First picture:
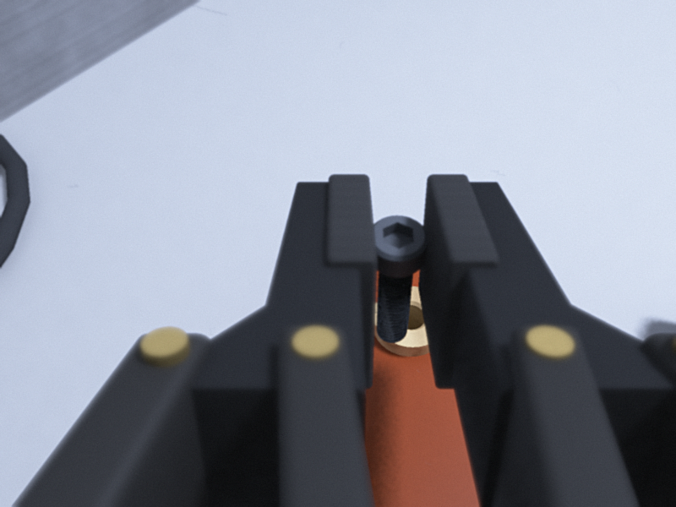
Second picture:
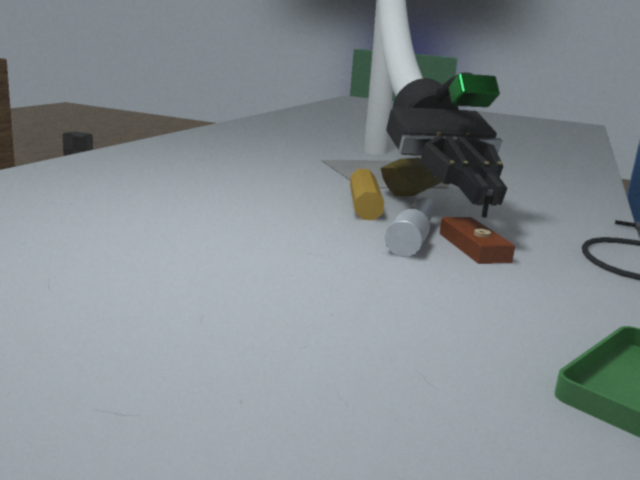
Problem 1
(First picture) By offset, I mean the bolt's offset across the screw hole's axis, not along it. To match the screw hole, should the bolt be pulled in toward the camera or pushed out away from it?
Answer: Pushed out
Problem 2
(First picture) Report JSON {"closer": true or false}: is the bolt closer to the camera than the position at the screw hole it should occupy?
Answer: {"closer": true}
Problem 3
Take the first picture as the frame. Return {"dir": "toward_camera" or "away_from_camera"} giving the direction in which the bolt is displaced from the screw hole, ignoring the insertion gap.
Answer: {"dir": "toward_camera"}
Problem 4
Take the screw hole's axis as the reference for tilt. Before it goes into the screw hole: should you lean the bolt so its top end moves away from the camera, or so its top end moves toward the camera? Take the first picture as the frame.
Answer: away
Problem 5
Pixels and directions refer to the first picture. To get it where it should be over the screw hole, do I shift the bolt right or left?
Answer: right
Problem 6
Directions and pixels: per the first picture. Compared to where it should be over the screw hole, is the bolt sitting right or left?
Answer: left
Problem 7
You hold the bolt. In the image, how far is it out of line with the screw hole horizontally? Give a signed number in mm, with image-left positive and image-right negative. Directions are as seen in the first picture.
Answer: +3.3 mm
